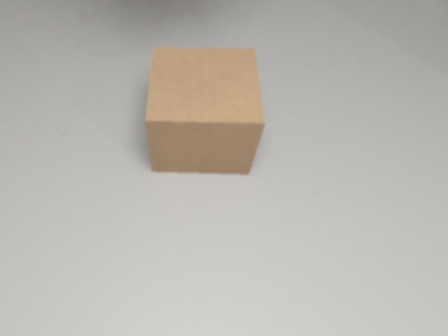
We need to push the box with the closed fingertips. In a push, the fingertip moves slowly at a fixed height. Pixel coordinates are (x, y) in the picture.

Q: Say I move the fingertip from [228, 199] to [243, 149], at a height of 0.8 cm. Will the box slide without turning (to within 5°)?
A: No
